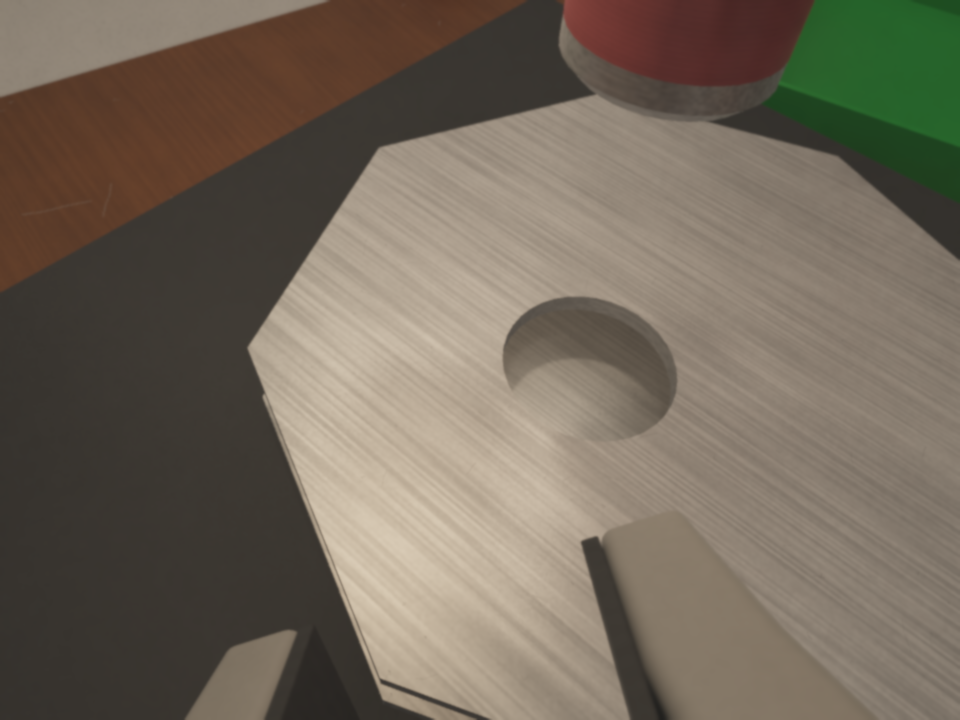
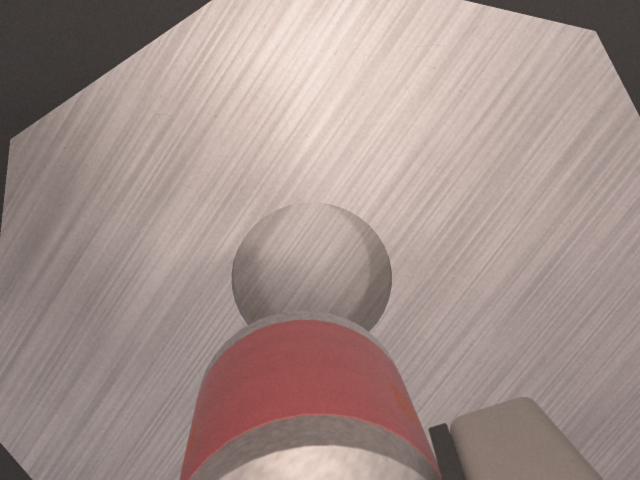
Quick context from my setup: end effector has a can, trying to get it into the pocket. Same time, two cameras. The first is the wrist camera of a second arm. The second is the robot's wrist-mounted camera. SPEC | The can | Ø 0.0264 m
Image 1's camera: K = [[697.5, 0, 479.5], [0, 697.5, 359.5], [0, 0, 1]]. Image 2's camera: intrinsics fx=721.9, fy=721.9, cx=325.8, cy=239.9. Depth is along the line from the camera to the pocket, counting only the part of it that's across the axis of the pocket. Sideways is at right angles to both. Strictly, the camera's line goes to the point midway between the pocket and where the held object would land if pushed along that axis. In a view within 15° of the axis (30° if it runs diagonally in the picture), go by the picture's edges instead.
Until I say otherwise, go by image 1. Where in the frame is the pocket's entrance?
(590, 363)
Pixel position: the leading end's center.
(663, 69)
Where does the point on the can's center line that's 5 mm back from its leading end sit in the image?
(675, 28)
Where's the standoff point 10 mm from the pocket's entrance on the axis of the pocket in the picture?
(601, 332)
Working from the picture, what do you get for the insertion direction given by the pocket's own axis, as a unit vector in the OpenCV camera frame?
[-0.09, 0.58, 0.81]
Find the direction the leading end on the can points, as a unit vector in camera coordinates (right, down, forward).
[-0.07, 0.62, 0.78]
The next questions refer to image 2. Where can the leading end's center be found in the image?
(301, 401)
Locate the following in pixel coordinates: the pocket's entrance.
(311, 280)
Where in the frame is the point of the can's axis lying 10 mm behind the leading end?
(304, 440)
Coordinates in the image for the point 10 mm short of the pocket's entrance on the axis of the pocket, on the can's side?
(312, 296)
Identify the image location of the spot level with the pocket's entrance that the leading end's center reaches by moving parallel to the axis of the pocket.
(304, 259)
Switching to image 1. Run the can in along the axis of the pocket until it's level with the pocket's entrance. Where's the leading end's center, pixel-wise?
(565, 366)
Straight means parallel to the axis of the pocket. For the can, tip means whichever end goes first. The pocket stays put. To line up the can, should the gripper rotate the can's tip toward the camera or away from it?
Rotate the tip 3° away from the camera.
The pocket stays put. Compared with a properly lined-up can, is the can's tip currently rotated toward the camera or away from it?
The tip is rotated 3° toward the camera.
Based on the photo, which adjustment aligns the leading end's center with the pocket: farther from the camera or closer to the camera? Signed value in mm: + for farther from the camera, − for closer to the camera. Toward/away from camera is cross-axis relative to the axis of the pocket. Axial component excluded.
+3
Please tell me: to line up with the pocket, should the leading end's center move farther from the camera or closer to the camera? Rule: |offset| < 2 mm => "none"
farther
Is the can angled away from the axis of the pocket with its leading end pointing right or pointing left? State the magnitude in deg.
2 deg right
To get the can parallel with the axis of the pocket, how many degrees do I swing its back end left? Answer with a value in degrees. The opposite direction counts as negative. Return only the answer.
-2
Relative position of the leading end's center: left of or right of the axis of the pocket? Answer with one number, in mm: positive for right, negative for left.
-4
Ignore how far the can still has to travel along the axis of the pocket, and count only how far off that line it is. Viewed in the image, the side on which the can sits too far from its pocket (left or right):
Left
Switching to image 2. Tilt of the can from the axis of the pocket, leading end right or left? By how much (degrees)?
3 deg left
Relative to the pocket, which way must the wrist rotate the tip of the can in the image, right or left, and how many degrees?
Right, 3 degrees
